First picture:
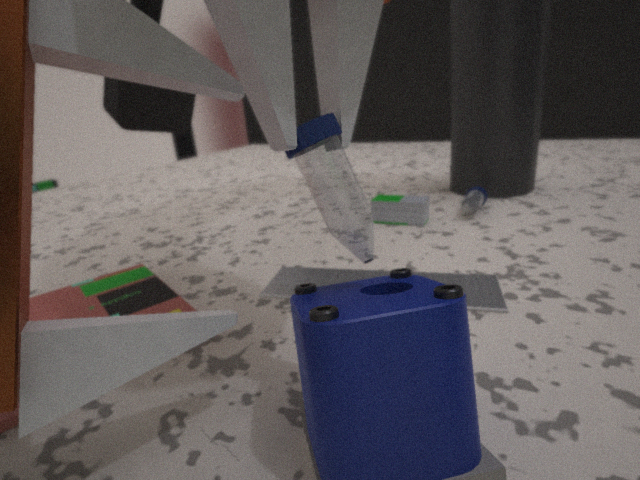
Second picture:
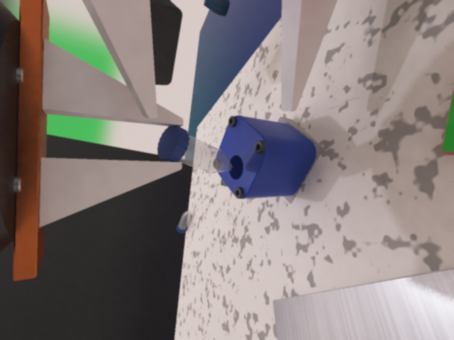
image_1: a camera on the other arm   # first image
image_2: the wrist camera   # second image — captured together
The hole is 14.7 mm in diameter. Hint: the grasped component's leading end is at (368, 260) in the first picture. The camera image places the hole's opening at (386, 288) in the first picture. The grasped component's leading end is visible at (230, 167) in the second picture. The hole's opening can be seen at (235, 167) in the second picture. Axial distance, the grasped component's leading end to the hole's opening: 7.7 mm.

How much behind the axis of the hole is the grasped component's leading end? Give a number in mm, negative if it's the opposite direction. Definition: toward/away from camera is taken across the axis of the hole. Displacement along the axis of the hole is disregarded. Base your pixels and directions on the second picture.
-5.2
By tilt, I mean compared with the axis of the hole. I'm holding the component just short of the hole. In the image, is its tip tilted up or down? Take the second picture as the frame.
Down
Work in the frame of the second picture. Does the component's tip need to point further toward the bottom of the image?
No
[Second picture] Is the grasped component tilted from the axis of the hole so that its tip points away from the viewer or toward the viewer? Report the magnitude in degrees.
10.5° away
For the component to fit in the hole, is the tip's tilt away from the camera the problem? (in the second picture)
Yes
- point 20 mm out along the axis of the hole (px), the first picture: (377, 217)
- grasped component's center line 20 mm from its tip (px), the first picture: (339, 198)
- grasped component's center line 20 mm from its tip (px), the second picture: (203, 156)
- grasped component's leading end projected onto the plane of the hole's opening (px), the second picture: (241, 167)
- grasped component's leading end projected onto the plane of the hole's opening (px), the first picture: (372, 287)
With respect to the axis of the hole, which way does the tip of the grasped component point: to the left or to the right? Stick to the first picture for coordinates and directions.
right
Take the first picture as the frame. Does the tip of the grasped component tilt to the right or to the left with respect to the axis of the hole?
right
